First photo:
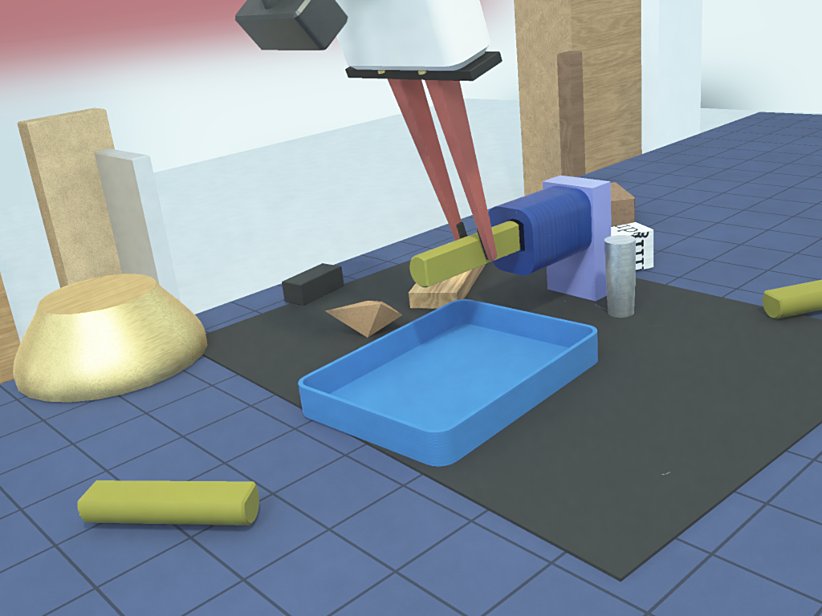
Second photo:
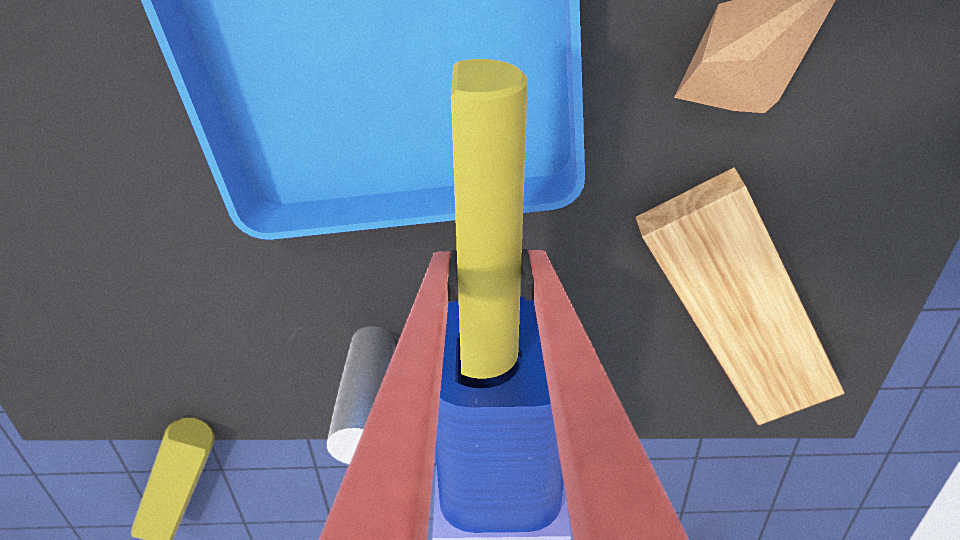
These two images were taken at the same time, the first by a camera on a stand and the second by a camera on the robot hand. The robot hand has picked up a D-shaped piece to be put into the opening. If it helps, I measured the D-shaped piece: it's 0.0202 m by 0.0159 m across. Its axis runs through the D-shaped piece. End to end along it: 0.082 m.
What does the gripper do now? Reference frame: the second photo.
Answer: Shift the D-shaped piece 0.7 mm farther from the camera. Then guide it straight in.
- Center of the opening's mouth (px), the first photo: (515, 236)
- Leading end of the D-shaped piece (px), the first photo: (513, 235)
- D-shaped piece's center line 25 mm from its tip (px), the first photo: (486, 246)
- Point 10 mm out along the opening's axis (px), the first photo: (505, 240)
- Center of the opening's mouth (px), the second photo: (481, 357)
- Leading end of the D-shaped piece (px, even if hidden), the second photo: (482, 354)
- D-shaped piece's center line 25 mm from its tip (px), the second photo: (481, 286)
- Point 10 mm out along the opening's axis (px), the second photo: (481, 331)
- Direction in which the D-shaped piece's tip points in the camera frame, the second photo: [0.01, 0.79, 0.61]
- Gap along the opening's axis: 1.8 mm
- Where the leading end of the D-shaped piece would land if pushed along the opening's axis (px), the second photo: (482, 359)
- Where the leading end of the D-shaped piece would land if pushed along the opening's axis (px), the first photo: (515, 235)
